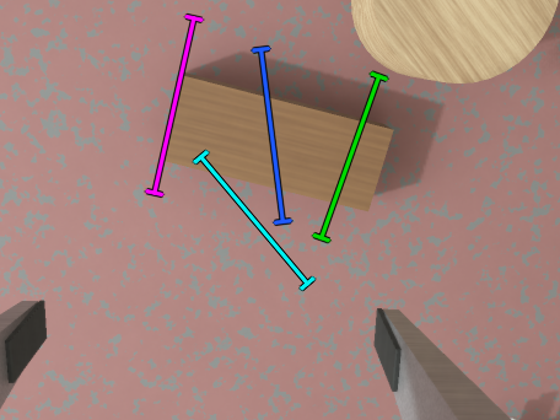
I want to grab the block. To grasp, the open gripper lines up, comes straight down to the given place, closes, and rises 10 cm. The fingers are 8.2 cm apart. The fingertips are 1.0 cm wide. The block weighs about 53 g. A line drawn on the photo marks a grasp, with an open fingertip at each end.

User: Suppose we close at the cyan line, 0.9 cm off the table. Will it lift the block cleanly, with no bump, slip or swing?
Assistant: No
